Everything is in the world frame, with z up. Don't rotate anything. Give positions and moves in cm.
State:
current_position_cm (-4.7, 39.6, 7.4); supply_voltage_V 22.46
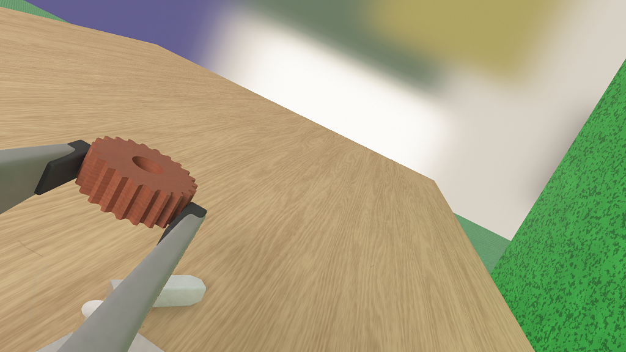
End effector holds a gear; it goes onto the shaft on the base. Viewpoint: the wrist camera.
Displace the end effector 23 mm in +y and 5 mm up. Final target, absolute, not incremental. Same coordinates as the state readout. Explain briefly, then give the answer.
Now at (-4.7, 39.6, 7.4)
Move by (0.0, 2.3, 0.5)
x: -4.7 + 0.0 = -4.7
y: 39.6 + 2.3 = 41.9
z: 7.4 + 0.5 = 7.9
Final answer: (-4.7, 41.9, 7.9)
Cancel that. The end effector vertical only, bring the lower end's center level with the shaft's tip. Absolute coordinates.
(-4.7, 39.6, 4.3)
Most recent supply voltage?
22.46 V
